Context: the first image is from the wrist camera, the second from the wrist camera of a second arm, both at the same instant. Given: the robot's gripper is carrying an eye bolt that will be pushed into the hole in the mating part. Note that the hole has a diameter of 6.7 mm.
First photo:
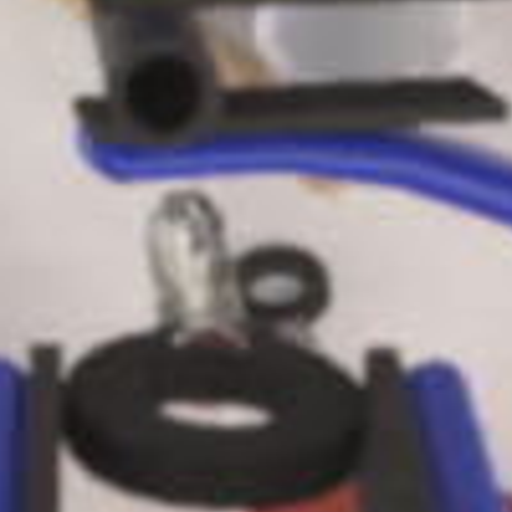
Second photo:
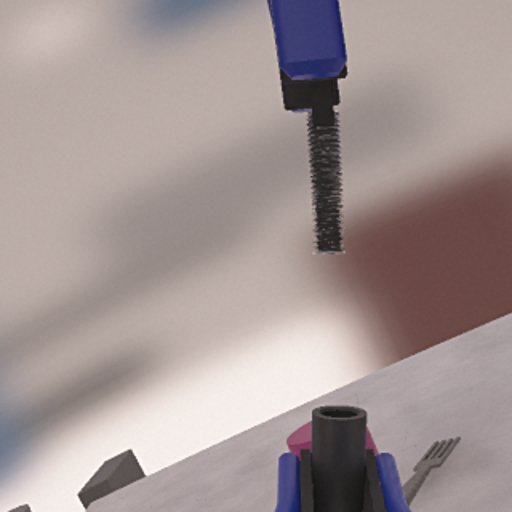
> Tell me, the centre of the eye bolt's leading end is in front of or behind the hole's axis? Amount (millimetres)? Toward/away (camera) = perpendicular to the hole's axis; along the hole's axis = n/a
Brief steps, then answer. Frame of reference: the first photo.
The first photo: tip at (184, 224), hole at (164, 94)
The second photo: tip at (329, 254), hole at (339, 412)
Let g be the gap along the axis, d the offset away from the first photo's camera, and s the offset to the right in the first photo
s ≈ -1.3 mm
In the first photo it looks 9.6 mm out along the axis: 0.27 g + 0.96 d + 0.01 s = 9.6
In the second photo it looks 27.8 mm out along the axis: 0.97 g - 0.09 d - 0.25 s = 27.8
Solving: g = 28.5 mm, d = 2.0 mm
So: Behind, 2.0 mm

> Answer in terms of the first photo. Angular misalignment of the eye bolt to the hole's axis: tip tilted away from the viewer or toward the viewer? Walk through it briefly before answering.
If it were straight, the eye bolt would be seen about 19° from end-on
It's seen about 22° from end-on
Its back end leans 22 - 19 = 3° away from the viewer, so its tip points toward the viewer
So: Toward

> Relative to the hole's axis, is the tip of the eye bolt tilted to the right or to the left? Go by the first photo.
Right
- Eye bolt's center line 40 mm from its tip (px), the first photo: (224, 479)
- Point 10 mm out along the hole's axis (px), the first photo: (173, 126)
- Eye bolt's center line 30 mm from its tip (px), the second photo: (321, 88)
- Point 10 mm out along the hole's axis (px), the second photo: (340, 358)
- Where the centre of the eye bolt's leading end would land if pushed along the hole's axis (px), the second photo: (327, 411)
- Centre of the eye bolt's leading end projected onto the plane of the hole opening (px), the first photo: (155, 118)

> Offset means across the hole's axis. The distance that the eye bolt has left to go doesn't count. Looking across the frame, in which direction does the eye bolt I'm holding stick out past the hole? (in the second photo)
To the left.
